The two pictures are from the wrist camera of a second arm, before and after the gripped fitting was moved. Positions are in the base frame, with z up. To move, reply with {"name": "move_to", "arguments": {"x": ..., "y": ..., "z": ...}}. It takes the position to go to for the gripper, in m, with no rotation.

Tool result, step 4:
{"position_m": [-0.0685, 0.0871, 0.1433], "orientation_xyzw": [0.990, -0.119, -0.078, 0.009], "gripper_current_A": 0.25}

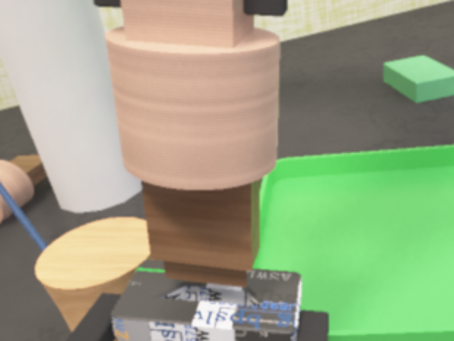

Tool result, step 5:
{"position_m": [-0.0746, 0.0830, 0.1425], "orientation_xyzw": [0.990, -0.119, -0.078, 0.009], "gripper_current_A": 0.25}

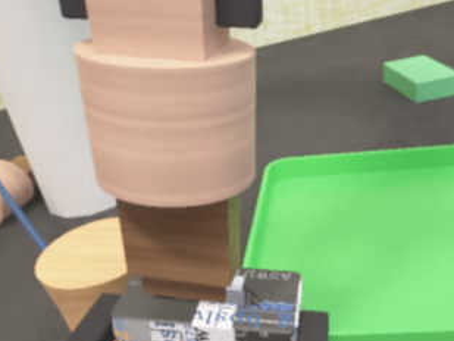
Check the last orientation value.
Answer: [0.990, -0.119, -0.078, 0.009]
